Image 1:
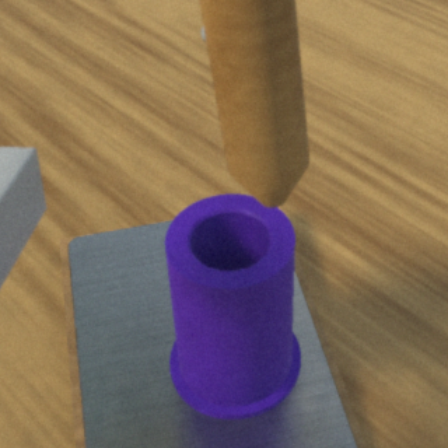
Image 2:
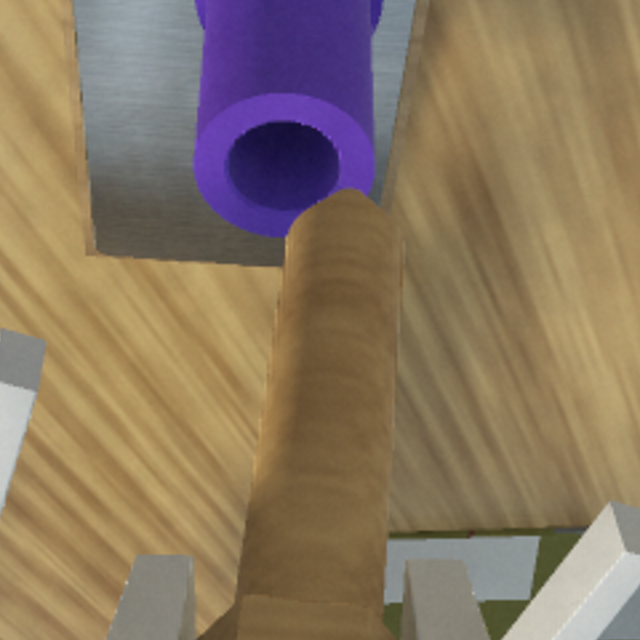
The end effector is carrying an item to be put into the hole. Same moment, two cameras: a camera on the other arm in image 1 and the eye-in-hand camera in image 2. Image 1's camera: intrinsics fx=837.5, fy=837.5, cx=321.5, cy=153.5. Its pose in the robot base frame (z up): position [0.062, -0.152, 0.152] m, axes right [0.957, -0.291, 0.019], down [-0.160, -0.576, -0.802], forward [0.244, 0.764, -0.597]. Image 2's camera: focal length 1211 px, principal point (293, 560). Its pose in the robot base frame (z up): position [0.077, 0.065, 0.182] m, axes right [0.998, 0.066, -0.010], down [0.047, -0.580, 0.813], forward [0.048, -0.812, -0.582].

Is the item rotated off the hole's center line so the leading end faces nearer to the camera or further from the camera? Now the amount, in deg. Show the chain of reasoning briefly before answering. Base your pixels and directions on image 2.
If it were straight, the item would be seen about 42° from end-on
It's seen about 37° from end-on
Its back end leans 42 - 37 = 5° nearer to the camera, so its leading end points further from the camera
Answer: further, 5 deg
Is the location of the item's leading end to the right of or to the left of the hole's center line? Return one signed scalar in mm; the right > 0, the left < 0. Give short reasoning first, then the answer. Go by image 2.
Leading end at (349, 203), hole at (284, 170)
Gap along the axis ≈ 7.0 mm
Pushed straight in, it lands at (349, 166)
Its miss has a component of 64.9 px to the right
Scale that way ≈ 7.48 px/mm
Offset = 64.9 / 7.48 = 8.7 mm
Answer: 8.7
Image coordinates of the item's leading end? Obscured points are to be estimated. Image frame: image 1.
(273, 199)
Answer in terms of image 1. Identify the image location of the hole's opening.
(230, 238)
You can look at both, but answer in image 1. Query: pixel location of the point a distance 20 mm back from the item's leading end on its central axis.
(262, 110)
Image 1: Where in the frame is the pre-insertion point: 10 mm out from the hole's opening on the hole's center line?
(228, 200)
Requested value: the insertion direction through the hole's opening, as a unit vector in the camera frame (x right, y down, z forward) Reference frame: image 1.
[-0.04, 0.76, 0.65]
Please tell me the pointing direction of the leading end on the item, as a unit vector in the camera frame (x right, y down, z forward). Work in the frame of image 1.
[0.06, 0.79, 0.61]
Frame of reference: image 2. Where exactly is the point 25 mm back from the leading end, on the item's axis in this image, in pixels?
(336, 336)
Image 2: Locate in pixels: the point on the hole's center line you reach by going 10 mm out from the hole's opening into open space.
(282, 223)
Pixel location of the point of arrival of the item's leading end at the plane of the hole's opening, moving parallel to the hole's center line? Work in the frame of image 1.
(273, 225)
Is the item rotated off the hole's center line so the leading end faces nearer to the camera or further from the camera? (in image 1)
nearer
